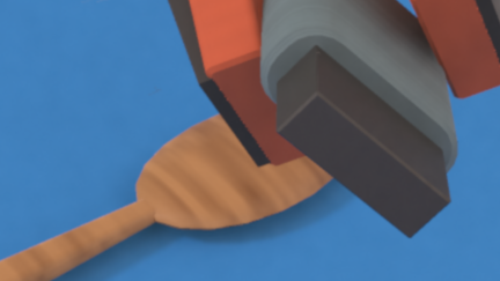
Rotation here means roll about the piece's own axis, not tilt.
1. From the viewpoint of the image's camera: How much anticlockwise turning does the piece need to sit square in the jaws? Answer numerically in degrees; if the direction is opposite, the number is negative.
-25.9
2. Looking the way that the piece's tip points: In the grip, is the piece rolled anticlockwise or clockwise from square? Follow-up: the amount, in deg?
25.9 degrees clockwise
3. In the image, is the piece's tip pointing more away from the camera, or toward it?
Toward
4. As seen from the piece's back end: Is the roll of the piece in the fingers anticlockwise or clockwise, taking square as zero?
Clockwise
